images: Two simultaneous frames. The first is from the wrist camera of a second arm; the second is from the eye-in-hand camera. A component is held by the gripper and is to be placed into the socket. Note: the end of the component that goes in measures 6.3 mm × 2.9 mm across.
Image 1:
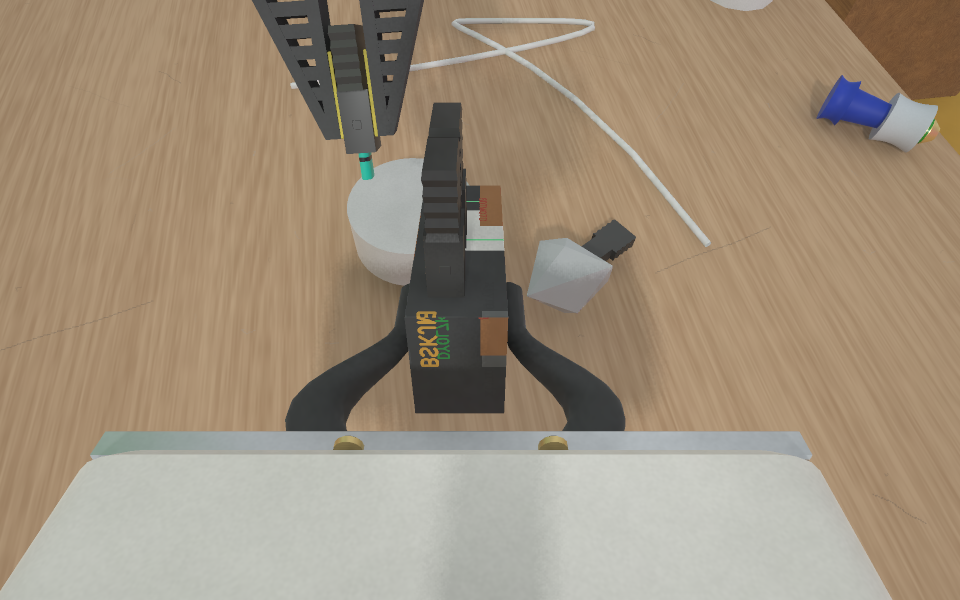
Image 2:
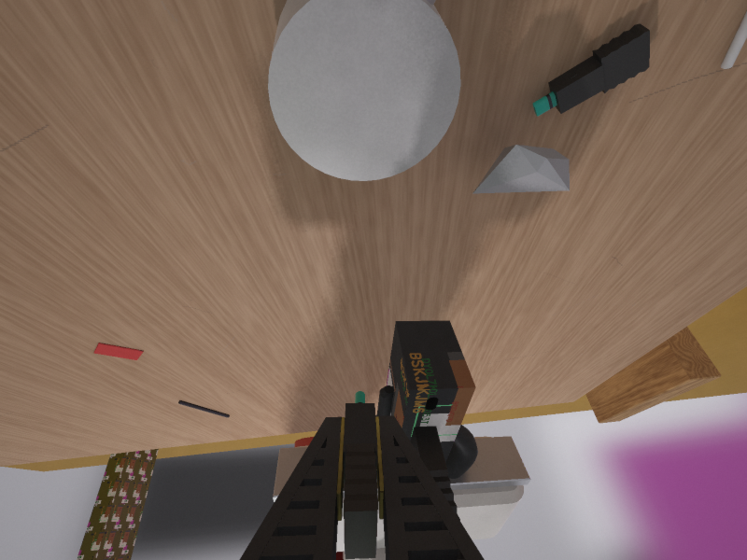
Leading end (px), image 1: (368, 177)
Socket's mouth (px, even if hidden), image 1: (453, 199)
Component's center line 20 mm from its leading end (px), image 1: (357, 101)
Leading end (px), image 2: (360, 399)
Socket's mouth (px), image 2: (431, 403)
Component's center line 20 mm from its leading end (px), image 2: (360, 456)
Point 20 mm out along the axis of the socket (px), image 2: (448, 468)
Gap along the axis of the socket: 2.5 mm
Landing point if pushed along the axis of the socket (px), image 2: (359, 392)
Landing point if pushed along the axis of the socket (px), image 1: (369, 185)
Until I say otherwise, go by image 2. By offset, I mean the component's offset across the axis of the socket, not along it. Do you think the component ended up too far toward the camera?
Yes
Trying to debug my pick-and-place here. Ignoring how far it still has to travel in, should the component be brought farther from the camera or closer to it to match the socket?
Farther
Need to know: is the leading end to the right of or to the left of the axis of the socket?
Left
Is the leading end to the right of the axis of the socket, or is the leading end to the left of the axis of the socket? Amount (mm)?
21.6 mm left
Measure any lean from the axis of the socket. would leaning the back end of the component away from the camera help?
yes
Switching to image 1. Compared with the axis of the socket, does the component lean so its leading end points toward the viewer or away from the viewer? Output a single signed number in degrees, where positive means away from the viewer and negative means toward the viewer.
-15.5
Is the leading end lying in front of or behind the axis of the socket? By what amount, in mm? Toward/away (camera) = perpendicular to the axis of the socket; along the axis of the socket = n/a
10.8 mm behind
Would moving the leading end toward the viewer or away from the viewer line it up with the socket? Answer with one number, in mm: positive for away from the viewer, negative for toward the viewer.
-10.8
